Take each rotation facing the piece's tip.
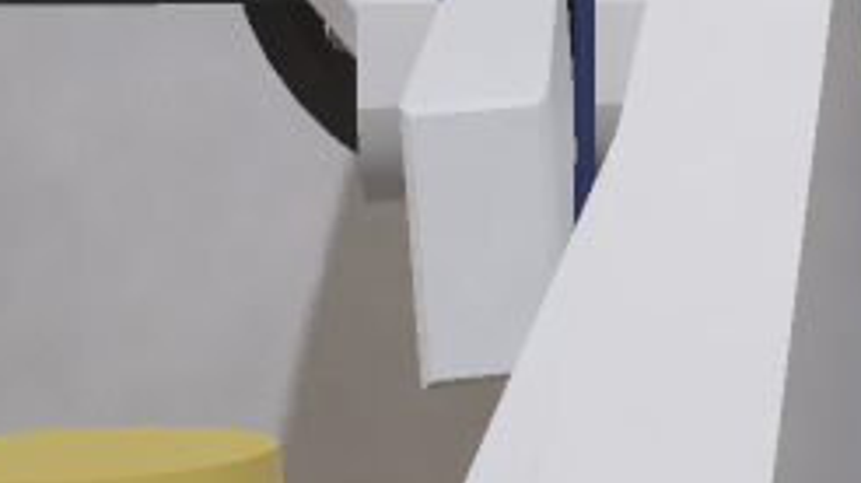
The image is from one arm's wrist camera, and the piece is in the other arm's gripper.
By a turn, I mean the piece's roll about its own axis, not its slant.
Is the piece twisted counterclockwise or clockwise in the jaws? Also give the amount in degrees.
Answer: 5° counterclockwise
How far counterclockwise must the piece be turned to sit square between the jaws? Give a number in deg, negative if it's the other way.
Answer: -5
